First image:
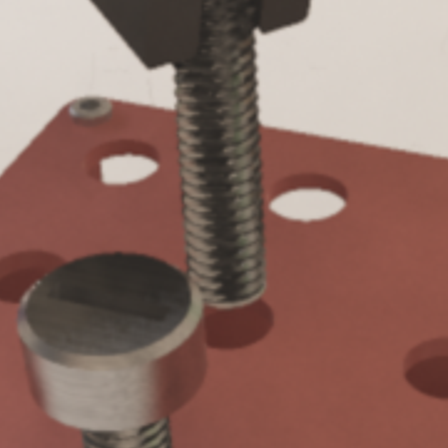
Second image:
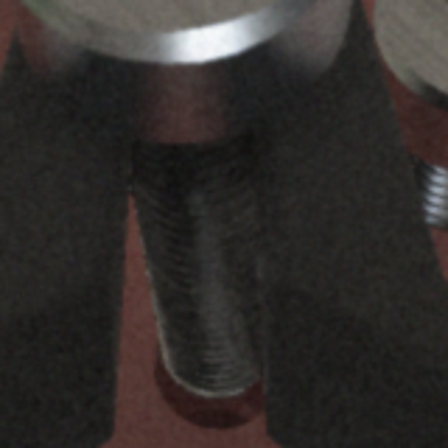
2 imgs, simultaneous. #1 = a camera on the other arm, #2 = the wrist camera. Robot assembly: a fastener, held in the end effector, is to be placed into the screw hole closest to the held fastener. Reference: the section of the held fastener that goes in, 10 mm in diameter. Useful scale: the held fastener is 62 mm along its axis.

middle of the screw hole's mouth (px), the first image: [229, 320]
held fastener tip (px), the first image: [227, 289]
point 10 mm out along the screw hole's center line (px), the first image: [224, 256]
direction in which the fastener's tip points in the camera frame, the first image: [0.02, 0.84, 0.53]
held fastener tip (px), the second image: [217, 340]
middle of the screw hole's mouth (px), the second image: [218, 362]
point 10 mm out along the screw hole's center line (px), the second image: [220, 307]
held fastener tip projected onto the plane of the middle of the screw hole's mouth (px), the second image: [216, 364]
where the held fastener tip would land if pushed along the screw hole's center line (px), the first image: [229, 318]

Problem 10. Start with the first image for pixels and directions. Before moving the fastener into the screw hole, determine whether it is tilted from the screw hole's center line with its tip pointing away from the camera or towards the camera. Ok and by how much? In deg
5° towards

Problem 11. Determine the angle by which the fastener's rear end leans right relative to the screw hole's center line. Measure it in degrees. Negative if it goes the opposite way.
1

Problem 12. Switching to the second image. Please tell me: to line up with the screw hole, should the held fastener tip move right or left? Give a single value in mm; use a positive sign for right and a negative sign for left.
0.2

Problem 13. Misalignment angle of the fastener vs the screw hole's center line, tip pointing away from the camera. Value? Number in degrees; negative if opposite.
5

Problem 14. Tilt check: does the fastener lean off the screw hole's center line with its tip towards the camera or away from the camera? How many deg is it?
5° away
